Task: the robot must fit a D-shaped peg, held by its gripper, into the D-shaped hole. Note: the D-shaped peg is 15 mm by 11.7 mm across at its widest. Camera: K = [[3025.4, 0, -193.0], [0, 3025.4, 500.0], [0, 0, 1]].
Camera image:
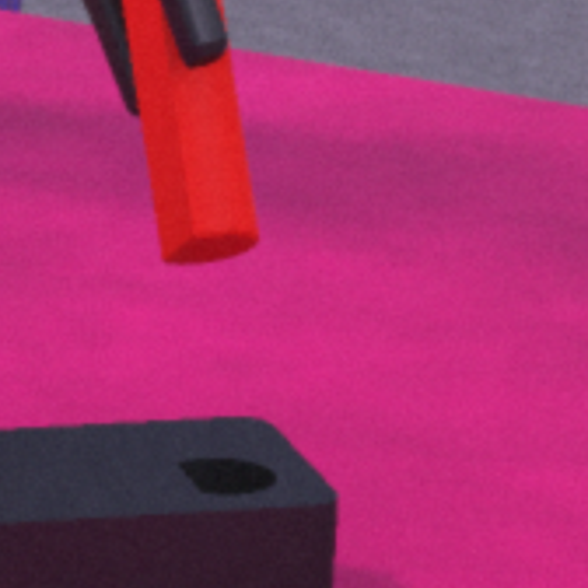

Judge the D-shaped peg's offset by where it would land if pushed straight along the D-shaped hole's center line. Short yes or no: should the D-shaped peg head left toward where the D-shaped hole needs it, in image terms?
No
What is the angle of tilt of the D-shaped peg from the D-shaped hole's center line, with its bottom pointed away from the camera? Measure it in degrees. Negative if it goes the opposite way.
-30
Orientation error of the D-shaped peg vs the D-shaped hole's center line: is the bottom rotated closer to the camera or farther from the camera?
closer
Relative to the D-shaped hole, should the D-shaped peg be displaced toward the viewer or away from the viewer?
Away from the viewer
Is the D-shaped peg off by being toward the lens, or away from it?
Toward the lens, 10.3 mm.
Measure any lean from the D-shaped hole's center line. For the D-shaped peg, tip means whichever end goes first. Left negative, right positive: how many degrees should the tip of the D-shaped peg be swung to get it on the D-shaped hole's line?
-11°
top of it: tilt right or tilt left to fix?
right
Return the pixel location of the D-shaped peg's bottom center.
[207, 250]
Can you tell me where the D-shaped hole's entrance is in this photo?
[221, 476]
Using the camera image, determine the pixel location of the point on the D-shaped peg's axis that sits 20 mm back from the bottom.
[185, 114]
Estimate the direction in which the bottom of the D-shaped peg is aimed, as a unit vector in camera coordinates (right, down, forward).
[0.12, 0.97, -0.20]
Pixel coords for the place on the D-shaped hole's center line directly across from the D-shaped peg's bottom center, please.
[232, 232]
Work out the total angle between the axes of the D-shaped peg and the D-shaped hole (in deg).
32
